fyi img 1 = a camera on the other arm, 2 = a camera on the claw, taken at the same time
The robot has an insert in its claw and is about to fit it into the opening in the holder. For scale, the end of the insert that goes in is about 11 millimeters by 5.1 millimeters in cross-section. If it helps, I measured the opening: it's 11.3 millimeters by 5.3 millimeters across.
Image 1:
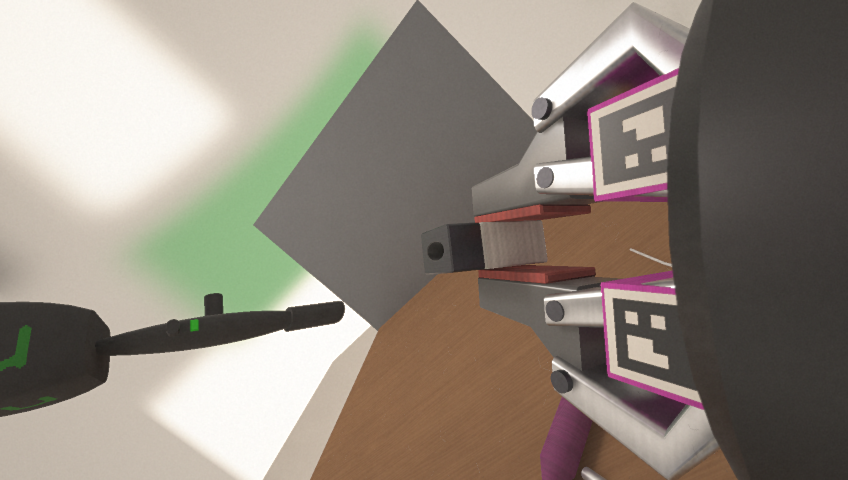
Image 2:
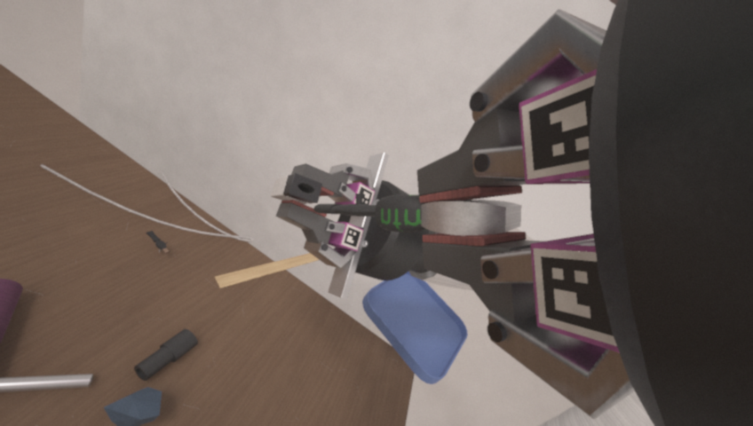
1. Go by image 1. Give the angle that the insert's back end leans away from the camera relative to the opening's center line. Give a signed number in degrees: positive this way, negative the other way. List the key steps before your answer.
If it were straight, the insert would be seen about 83° from end-on
It's seen about 70° from end-on
Its back end leans 83 - 70 = 13° nearer to the camera, so its tip points further from the camera
Answer: -13

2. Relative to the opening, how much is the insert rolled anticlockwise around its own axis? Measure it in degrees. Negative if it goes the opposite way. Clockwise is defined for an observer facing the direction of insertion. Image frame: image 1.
19

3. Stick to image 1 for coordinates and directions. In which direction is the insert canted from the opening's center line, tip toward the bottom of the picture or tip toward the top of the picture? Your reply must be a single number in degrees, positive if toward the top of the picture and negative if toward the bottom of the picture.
-1

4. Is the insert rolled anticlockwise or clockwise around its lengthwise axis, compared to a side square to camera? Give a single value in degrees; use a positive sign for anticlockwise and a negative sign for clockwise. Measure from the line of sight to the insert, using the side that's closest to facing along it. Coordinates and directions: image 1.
13
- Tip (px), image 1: (338,312)
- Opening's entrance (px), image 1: (434,251)
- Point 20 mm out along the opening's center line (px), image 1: (366,256)
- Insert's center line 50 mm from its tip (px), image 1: (36,357)
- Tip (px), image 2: (321,208)
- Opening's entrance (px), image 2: (306,188)
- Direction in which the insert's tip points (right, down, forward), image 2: [-0.78, -0.04, 0.63]
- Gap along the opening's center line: 28.1 mm
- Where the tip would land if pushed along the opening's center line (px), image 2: (299,209)
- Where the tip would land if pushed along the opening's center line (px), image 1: (438,297)

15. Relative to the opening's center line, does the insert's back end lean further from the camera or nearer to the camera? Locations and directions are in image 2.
Further

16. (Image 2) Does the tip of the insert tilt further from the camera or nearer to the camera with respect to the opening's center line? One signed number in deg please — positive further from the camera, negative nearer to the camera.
-12
